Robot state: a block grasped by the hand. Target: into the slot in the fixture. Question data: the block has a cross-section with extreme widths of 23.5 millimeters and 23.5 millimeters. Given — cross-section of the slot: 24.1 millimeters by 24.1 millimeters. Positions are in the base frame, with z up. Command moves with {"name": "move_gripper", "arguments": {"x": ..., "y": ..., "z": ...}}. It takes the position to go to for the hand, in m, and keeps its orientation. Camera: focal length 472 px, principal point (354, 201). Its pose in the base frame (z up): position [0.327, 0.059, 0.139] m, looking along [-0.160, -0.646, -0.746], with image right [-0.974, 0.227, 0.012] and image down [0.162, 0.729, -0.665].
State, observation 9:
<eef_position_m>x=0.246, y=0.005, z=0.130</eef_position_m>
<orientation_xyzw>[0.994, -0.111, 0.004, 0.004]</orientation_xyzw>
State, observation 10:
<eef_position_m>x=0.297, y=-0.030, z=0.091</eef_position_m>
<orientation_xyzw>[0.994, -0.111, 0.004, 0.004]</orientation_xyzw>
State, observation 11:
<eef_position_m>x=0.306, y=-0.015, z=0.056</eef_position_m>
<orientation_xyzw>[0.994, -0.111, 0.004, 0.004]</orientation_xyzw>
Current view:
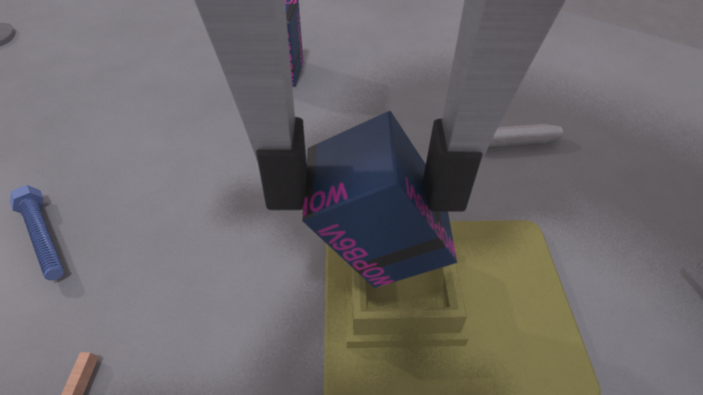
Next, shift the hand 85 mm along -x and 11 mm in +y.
{"name": "move_gripper", "arguments": {"x": 0.221, "y": -0.004, "z": 0.056}}
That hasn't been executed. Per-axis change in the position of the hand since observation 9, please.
x=0.060, y=-0.020, z=-0.074
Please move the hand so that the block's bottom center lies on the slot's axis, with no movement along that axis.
{"name": "move_gripper", "arguments": {"x": 0.306, "y": -0.016, "z": 0.056}}
